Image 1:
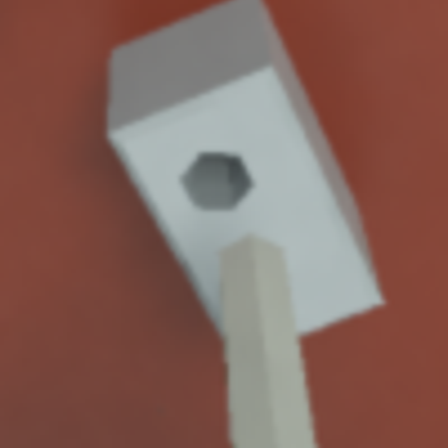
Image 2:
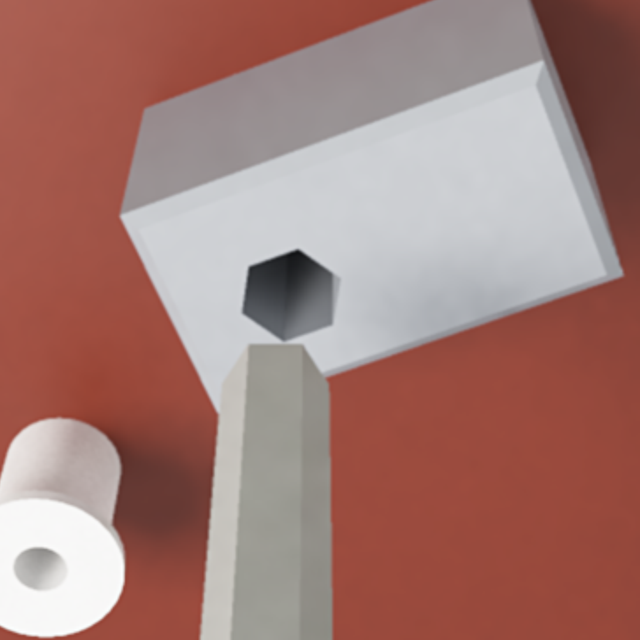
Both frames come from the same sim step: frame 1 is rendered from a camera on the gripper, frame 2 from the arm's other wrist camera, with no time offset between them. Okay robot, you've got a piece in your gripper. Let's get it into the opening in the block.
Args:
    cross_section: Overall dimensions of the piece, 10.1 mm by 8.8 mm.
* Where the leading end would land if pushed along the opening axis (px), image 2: (281, 267)
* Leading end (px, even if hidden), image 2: (275, 381)
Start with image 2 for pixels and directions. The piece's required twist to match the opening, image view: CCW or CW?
CCW
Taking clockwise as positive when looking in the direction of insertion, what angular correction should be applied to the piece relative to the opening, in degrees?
-23°
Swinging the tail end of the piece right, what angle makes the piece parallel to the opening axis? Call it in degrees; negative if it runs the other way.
0
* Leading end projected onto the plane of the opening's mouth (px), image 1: (239, 175)
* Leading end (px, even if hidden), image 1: (251, 262)
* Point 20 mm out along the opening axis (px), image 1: (224, 255)
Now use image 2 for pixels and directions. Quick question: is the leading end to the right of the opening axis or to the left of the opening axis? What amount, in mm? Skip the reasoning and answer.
Left, 1.1 mm
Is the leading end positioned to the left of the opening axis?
Yes
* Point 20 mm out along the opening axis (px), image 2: (286, 392)
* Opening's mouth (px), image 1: (217, 182)
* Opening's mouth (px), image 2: (290, 295)
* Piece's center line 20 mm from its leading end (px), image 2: (271, 500)
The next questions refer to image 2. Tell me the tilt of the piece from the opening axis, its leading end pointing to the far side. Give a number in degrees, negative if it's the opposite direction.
0
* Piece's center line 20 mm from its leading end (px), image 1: (261, 354)
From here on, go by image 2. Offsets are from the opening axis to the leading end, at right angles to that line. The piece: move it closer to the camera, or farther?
Farther
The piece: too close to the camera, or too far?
Too close
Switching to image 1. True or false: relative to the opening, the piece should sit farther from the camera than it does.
True
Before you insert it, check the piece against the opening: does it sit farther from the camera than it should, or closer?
Closer
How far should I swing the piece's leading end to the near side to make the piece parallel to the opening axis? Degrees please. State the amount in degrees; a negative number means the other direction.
0
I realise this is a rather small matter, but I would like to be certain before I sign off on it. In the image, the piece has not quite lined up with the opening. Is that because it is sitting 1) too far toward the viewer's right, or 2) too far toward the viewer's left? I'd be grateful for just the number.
1
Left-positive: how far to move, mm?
3.5 mm
